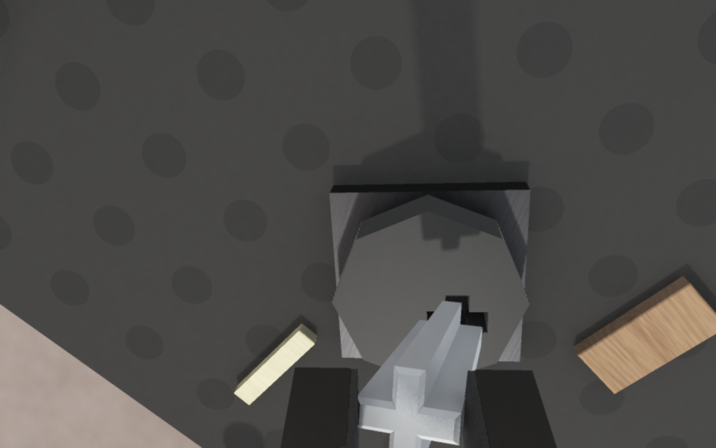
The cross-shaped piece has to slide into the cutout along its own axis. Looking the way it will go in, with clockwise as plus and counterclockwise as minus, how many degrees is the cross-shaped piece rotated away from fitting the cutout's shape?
+2.7°
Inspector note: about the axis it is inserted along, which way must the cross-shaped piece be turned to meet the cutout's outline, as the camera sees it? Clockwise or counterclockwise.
counterclockwise
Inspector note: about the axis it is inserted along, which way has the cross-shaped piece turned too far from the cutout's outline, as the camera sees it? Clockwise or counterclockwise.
clockwise
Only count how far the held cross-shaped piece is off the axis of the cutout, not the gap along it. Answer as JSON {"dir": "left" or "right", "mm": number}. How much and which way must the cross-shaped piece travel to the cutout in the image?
{"dir": "right", "mm": 3}
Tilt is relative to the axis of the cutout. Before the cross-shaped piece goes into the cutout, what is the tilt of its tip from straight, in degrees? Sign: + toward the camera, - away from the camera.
-20.5°
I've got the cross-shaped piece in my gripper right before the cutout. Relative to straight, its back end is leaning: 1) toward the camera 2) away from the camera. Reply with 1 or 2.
1
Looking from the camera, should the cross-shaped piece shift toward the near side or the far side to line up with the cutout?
Far side
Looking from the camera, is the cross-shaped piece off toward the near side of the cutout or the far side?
Near side
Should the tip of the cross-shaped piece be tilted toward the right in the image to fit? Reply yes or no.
no
